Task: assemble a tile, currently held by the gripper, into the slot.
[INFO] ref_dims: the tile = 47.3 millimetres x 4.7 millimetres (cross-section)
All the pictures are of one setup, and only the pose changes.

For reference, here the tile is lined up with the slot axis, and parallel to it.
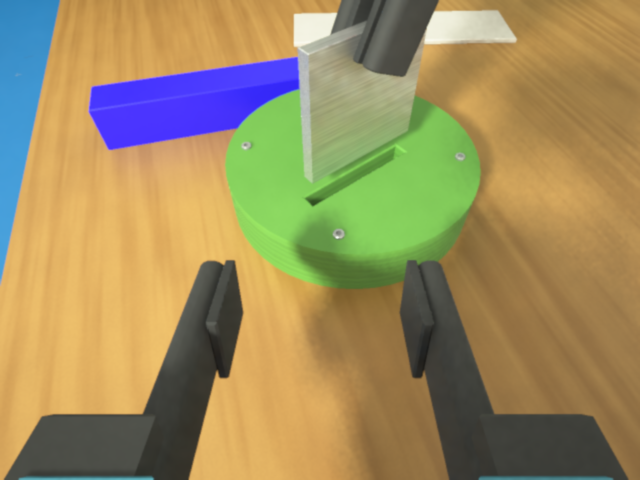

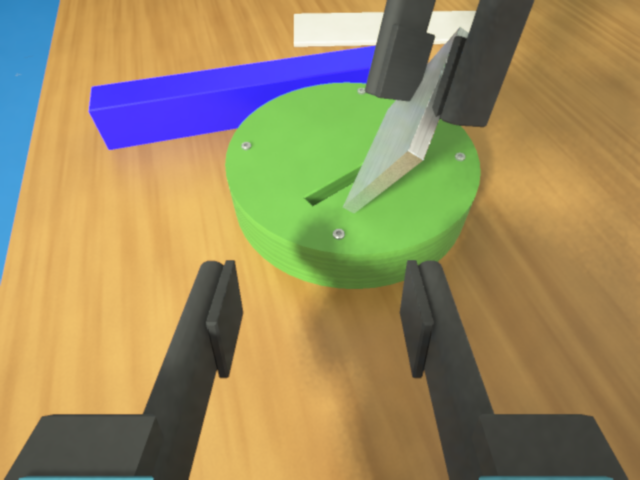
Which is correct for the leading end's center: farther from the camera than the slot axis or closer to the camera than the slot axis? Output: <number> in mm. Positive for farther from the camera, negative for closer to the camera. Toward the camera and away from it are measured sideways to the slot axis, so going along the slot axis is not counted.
0

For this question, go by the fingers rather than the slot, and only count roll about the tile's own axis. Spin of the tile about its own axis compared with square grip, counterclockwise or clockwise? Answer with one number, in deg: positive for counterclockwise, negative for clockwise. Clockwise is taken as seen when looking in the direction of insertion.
31

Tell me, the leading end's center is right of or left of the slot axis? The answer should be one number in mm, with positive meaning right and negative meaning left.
5

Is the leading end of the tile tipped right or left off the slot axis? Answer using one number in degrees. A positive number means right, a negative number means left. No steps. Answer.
-21

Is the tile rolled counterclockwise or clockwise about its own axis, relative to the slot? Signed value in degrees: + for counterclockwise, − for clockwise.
31

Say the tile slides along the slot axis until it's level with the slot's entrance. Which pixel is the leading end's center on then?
x=369, y=174

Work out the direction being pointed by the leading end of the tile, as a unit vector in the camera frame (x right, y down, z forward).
[-0.32, 0.24, 0.92]

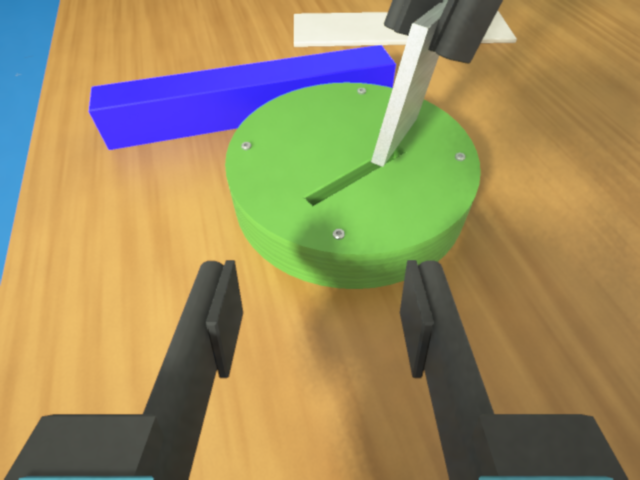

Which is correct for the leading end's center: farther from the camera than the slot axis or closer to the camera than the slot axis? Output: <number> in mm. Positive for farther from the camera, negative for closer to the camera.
15

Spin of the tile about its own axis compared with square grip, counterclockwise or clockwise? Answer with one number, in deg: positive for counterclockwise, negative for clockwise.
26

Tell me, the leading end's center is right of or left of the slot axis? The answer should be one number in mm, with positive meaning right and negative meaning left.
14

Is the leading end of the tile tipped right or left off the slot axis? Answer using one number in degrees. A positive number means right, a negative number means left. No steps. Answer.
-9

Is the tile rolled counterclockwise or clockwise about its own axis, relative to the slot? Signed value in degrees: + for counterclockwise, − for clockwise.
26

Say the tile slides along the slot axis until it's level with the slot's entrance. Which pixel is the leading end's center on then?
x=393, y=151

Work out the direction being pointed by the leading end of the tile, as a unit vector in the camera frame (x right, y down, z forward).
[-0.18, 0.72, 0.67]

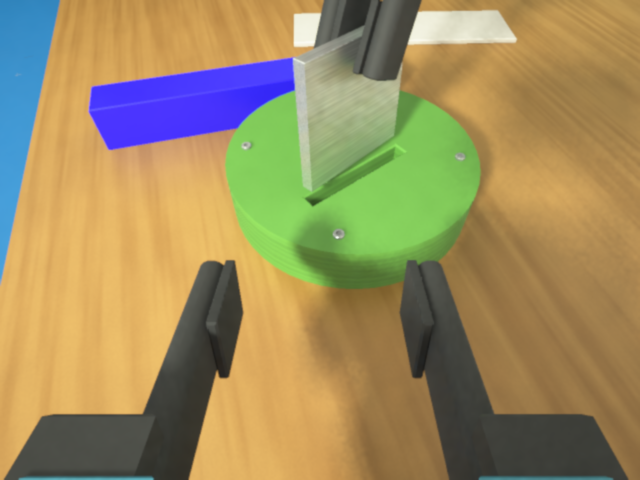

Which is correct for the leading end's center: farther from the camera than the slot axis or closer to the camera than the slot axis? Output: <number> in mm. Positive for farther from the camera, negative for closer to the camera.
2

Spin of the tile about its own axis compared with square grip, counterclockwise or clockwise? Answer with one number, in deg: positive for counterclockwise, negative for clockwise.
-10

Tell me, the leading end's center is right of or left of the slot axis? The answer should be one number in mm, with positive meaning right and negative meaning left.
-3

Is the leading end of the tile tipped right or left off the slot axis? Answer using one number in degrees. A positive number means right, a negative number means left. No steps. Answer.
2

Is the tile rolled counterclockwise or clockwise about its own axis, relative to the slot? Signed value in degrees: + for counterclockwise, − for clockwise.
7

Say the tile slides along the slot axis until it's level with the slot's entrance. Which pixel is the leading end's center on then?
x=350, y=169

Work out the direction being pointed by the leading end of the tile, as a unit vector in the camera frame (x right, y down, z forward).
[0.02, 0.67, 0.74]

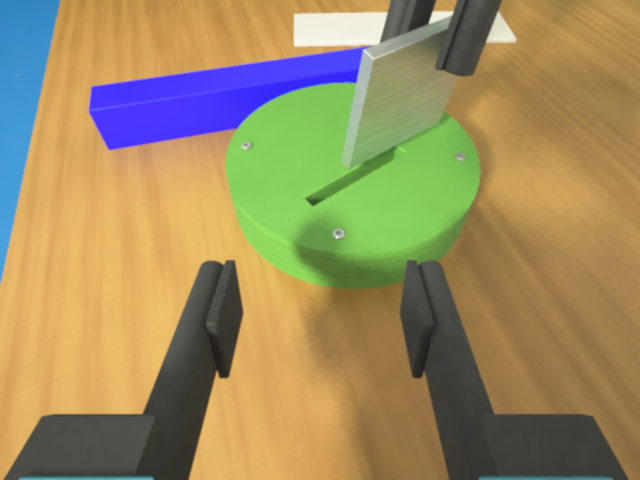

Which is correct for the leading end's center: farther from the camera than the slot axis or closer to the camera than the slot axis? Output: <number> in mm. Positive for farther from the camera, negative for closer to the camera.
12

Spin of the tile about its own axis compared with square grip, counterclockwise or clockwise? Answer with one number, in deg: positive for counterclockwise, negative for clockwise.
-21

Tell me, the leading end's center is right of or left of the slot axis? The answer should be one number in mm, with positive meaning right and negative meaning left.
12

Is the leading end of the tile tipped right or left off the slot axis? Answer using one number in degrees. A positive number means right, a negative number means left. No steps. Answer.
-7

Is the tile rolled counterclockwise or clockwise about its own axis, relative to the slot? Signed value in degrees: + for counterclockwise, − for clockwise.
-2

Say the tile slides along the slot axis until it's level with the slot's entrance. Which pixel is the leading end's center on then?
x=389, y=156

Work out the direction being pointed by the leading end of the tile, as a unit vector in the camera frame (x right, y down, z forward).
[-0.10, 0.51, 0.86]

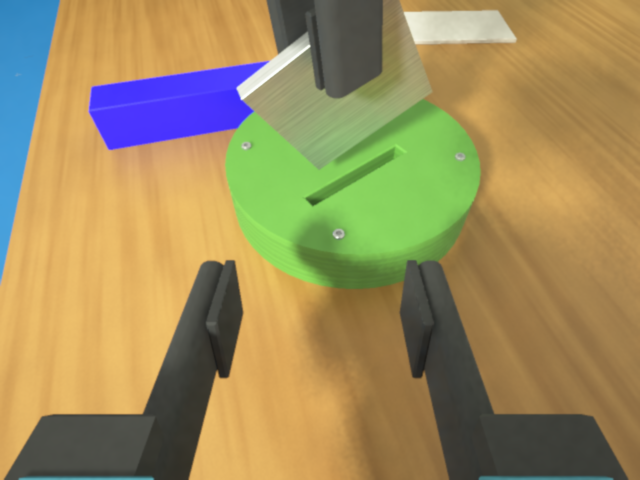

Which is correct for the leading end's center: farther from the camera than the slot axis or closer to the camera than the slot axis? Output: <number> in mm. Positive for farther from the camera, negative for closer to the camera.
1

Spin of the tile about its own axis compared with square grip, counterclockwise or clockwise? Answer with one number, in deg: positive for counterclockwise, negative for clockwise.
-18

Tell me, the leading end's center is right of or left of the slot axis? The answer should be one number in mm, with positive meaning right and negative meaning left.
4

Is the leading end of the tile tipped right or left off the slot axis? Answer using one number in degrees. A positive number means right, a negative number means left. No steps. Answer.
23

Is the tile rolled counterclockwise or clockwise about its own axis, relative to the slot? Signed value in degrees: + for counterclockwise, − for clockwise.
-18

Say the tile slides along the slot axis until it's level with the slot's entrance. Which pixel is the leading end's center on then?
x=366, y=172

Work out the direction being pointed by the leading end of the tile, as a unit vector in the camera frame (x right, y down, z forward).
[0.42, 0.27, 0.86]

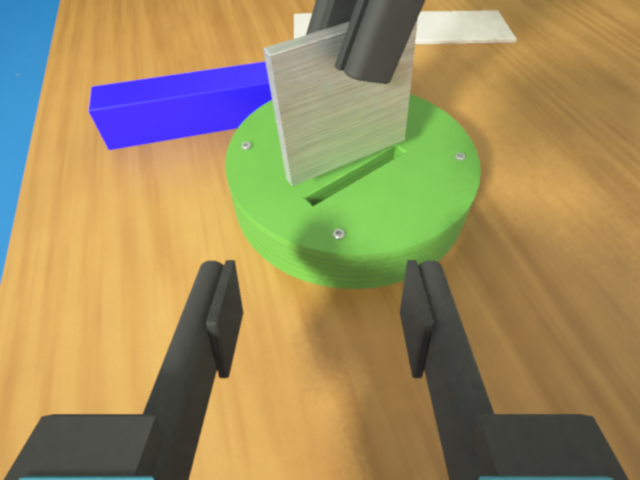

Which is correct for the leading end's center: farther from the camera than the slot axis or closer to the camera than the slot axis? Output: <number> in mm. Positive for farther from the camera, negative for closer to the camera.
-5

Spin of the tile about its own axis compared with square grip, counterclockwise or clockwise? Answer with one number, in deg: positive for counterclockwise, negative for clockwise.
-10

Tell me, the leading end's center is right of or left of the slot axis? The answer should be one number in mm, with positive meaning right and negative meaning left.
-4

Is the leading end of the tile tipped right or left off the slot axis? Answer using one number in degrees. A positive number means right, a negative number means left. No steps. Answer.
3

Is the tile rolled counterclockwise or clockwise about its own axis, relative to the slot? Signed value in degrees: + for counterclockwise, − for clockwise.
-10

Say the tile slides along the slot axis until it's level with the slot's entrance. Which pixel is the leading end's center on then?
x=346, y=181

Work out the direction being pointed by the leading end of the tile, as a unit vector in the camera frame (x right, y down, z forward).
[0.06, 0.63, 0.77]

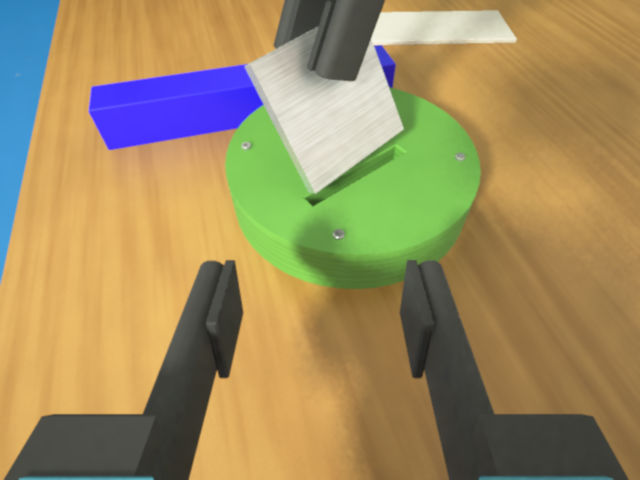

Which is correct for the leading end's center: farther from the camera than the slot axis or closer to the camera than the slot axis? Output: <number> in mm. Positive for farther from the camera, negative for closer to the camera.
0

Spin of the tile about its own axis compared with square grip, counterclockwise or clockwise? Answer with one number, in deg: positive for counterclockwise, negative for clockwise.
2

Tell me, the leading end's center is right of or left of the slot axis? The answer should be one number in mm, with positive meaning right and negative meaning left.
0

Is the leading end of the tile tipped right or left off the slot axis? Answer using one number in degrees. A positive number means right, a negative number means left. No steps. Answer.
26

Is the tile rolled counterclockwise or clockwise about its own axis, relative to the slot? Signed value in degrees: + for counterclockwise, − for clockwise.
3

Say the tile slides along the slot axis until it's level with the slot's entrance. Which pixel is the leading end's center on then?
x=357, y=173

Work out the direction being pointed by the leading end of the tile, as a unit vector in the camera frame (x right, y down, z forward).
[0.41, 0.80, 0.45]
